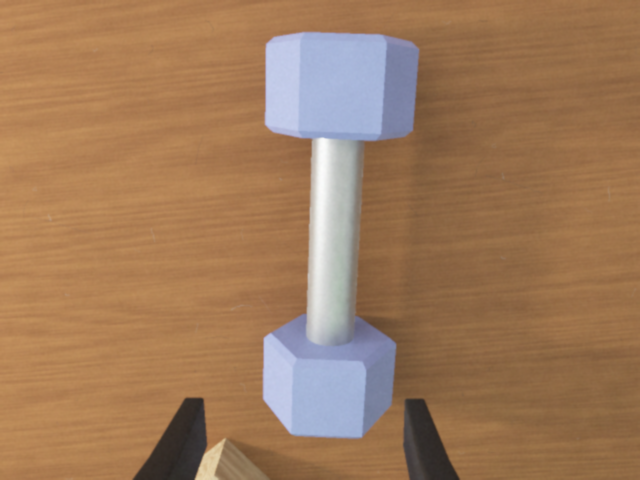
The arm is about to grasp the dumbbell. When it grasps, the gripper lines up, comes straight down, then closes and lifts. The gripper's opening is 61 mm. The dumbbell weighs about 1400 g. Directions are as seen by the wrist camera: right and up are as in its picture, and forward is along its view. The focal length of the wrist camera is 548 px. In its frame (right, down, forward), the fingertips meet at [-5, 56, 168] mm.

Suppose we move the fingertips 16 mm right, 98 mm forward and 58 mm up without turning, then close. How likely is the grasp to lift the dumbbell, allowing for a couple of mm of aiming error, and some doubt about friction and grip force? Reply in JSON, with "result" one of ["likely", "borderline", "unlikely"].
{"result": "likely"}
